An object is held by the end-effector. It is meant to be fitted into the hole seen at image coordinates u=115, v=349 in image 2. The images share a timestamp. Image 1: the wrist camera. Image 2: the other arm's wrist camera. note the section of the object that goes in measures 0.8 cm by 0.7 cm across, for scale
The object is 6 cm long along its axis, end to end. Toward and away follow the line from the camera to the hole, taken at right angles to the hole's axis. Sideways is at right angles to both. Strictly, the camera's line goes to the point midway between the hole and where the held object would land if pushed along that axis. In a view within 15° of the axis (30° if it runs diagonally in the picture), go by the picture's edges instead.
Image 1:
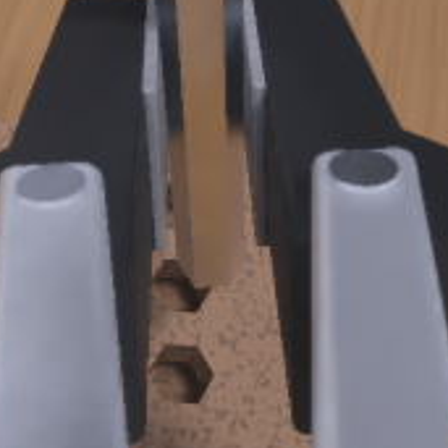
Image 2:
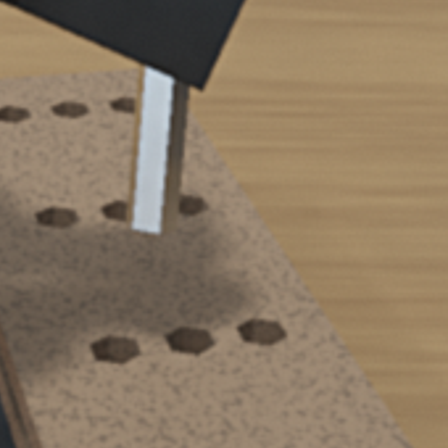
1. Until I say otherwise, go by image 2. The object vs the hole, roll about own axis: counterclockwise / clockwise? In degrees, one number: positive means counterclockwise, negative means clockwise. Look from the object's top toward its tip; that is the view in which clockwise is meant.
0
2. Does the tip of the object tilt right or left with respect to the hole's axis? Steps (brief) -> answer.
Tip at (151, 228)
20 mm back along its center line: (162, 98)
If it were straight, that would be at (155, 108)
The difference has a component of 6.8 px right
At about 6.81 px/mm, that's 6.8 / 6.81 = 1.0 mm
Its top leans asin(1.0 / 20) = 3° that way, so its tip points left
Answer: left
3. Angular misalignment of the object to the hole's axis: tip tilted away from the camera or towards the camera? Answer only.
towards
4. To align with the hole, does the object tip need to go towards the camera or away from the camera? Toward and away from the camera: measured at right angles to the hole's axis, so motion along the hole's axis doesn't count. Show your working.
Image 2: tip at (151, 228), hole at (115, 349)
Image 1: tip at (211, 263), hole at (181, 373)
Let g be the gap along the axis, d the offset away from image 2's camera, and s the offset to the right in image 2
s ≈ 5.0 mm
In image 2 it looks 18.5 mm out along the axis: 0.83 g + 0.56 d - 0.01 s = 18.5
In image 1 it looks -2.6 mm across the axis (right is positive): -0.98 d - 0.19 s = -2.6
Solving: g = 21.2 mm, d = 1.7 mm
Answer: towards
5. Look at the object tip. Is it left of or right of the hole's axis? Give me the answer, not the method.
right
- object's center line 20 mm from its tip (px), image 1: (206, 158)
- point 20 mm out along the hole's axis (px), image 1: (213, 309)
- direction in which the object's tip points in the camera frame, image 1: [0.02, 0.70, 0.71]
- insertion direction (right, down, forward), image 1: [-0.21, 0.61, 0.77]
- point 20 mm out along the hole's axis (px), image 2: (118, 239)
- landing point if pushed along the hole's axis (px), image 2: (147, 344)
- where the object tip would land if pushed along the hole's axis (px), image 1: (178, 334)
